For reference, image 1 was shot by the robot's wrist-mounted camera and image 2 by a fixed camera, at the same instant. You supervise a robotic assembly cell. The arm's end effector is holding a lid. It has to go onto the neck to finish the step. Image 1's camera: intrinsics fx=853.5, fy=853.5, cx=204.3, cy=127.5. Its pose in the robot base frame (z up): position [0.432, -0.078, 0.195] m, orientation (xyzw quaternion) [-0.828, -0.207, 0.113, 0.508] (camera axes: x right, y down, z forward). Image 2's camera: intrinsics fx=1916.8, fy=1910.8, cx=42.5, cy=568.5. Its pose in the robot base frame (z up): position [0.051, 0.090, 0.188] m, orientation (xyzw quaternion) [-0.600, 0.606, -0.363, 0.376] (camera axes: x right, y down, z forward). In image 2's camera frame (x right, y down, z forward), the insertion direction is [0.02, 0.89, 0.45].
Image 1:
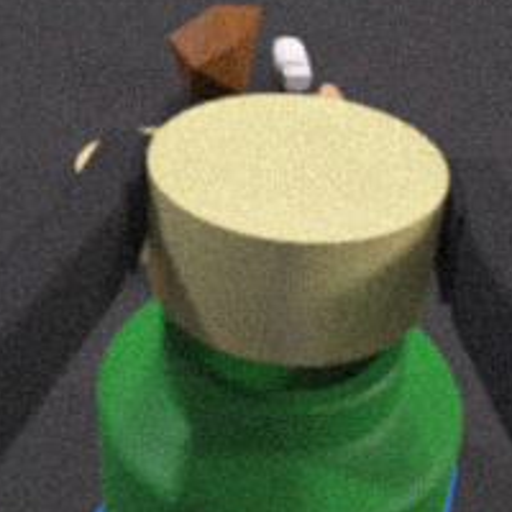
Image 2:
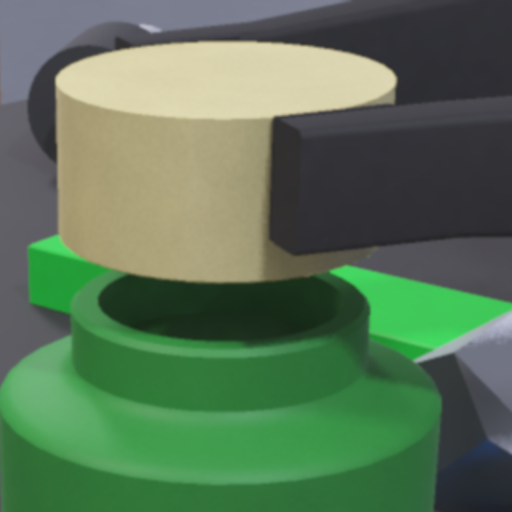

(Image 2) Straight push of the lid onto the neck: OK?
Yes. It's lined up and straight, so guide it straight on.
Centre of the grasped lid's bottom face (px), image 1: (286, 269)
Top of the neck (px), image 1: (282, 317)
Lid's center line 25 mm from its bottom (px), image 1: (295, 166)
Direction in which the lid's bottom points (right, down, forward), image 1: [-0.02, 0.89, 0.46]
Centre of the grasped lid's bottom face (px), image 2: (221, 231)
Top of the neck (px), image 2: (219, 299)
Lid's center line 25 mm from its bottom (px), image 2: (224, 90)
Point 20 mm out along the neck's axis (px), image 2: (222, 191)
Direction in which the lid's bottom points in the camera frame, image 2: [0.02, 0.89, 0.45]
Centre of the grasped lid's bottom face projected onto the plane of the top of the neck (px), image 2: (219, 299)
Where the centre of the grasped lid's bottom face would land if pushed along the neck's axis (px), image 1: (282, 317)
